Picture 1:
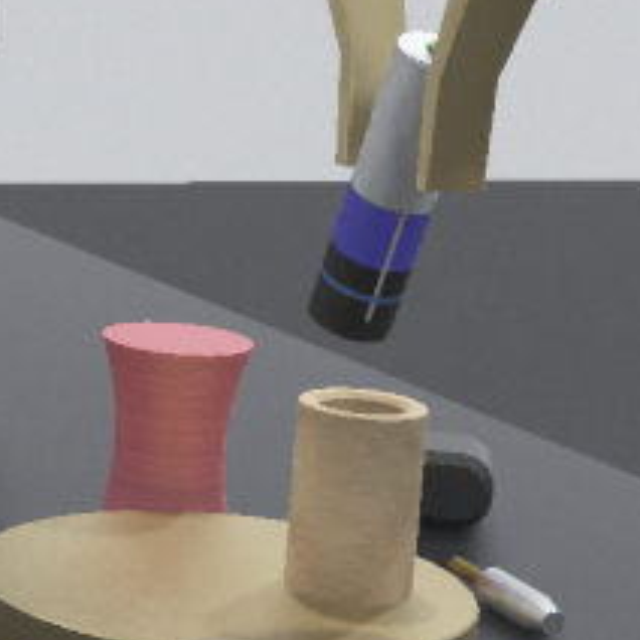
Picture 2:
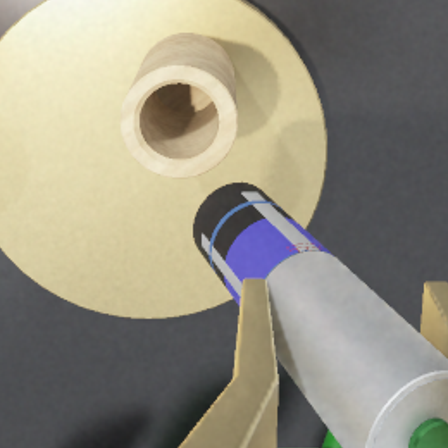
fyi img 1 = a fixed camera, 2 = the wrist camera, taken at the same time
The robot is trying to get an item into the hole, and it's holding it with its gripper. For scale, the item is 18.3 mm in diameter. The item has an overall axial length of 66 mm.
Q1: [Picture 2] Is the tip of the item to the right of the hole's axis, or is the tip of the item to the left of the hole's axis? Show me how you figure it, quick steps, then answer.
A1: Tip at (232, 222), hole at (179, 123)
Gap along the axis ≈ 21.5 mm
Pushed straight in, it lands at (231, 181)
Its miss has a component of 55.4 px to the right
Scale that way ≈ 4.16 px/mm
Offset = 55.4 / 4.16 = 13.3 mm
So: right
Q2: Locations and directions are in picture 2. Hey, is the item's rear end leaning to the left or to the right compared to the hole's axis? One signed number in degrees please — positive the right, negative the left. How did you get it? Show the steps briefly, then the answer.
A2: Tip at (232, 222)
50 mm back along its center line: (362, 366)
If it were straight, that would be at (239, 385)
The difference has a component of 125.1 px to the right
At about 6.95 px/mm, that's 125.1 / 6.95 = 18.0 mm
Its rear end leans asin(18.0 / 50) = 21° that way, so its tip points to the left
So: 21
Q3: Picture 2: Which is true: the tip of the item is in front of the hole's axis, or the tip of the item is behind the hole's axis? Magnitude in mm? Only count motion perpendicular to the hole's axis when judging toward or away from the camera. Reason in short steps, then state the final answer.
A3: Picture 2: tip at (232, 222), hole at (179, 123)
Picture 1: tip at (348, 320), hole at (363, 403)
Let g be the gap along the axis, d the offset away from picture 2's camera, and s the offset to the right in picture 2
s ≈ 13.3 mm
In picture 2 it looks 18.6 mm out along the axis: 0.32 g + 0.94 d - 0.12 s = 18.6
In picture 1 it looks 17.0 mm out along the axis: 0.98 g - 0.12 d - 0.18 s = 17.0
Solving: g = 21.5 mm, d = 14.2 mm
So: behind, 14.2 mm
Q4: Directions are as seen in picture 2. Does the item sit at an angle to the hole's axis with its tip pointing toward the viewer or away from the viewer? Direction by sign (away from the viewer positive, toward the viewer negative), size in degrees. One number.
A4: 2
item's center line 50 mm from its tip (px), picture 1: (418, 115)
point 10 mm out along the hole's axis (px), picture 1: (367, 358)
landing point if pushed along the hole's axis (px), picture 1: (339, 420)
